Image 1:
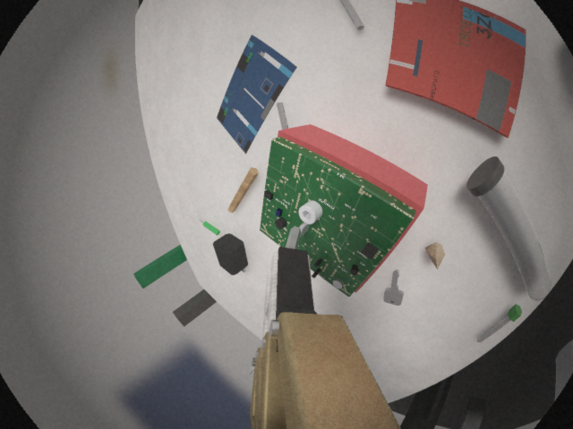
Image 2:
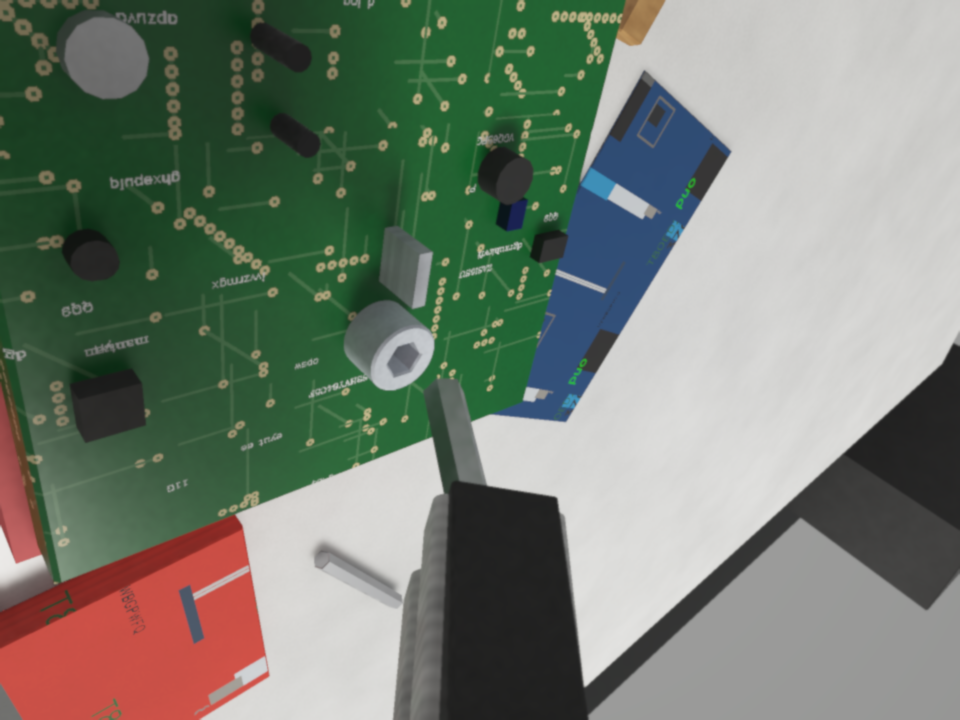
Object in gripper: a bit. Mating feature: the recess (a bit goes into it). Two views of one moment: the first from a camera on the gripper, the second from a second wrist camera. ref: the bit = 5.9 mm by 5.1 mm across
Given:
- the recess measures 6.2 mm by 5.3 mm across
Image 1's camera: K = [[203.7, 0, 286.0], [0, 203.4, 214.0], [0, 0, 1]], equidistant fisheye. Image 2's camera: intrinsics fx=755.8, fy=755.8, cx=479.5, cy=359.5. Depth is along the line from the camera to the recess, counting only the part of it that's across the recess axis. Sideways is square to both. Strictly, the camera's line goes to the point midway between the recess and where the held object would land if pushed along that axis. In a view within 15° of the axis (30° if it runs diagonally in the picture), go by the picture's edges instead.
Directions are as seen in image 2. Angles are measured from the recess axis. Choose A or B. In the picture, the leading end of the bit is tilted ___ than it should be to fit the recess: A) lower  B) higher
B
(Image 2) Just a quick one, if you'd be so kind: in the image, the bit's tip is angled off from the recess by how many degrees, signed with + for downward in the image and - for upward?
-24°
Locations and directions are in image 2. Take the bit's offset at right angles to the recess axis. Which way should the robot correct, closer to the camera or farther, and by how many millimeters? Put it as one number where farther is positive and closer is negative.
+3.2 mm
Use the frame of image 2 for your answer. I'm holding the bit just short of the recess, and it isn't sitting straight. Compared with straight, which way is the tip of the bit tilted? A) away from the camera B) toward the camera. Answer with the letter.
A
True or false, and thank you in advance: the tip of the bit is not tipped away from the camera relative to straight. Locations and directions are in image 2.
False
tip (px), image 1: (296, 230)
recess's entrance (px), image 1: (306, 215)
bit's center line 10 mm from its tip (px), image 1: (293, 242)
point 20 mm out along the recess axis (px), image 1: (284, 232)
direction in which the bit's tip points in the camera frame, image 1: [0.19, -0.54, 0.82]
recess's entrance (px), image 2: (404, 359)
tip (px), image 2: (443, 390)
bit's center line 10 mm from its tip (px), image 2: (455, 442)
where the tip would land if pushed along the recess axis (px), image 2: (396, 348)
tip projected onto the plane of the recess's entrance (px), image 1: (307, 220)
